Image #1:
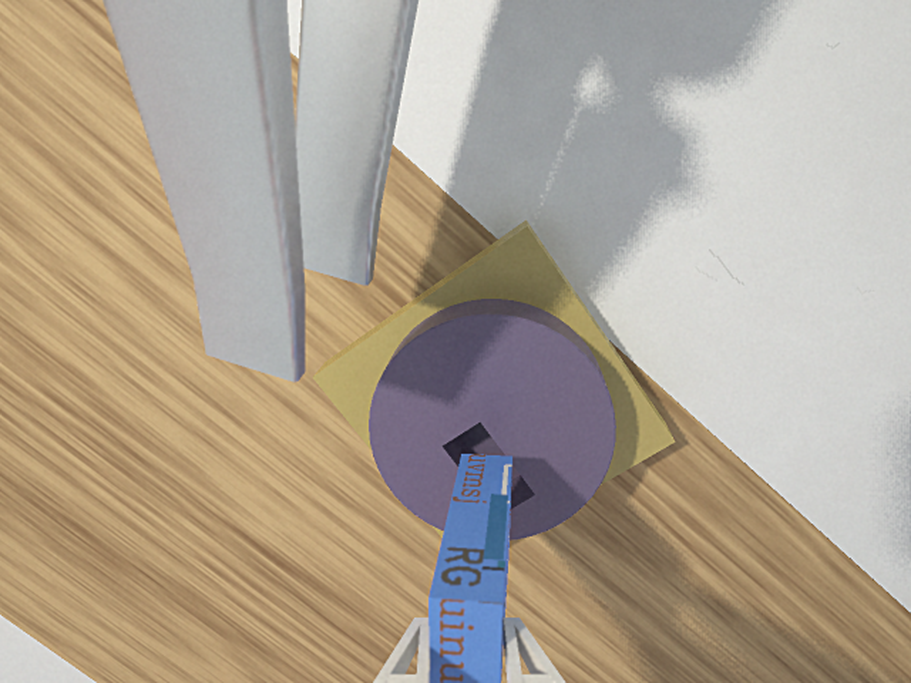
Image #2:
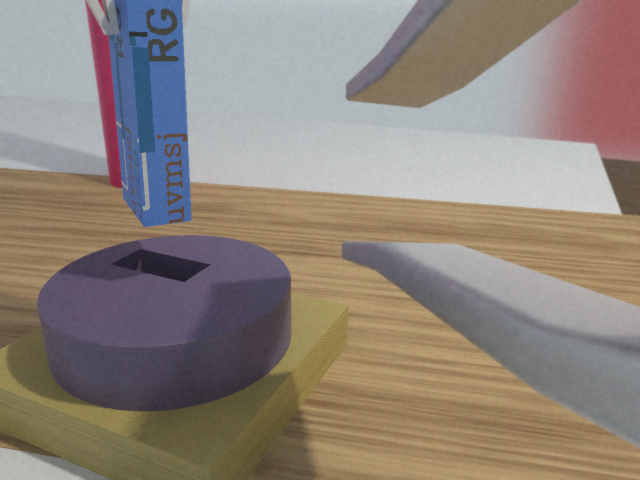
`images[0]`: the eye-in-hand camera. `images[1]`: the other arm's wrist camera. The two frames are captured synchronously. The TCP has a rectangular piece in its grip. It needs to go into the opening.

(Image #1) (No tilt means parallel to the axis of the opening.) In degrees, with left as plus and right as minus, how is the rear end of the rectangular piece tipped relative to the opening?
+2°

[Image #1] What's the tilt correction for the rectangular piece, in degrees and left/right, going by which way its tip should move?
2° left

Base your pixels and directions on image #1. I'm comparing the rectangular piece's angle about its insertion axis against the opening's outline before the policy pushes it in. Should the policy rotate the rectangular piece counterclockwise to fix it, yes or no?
Yes.
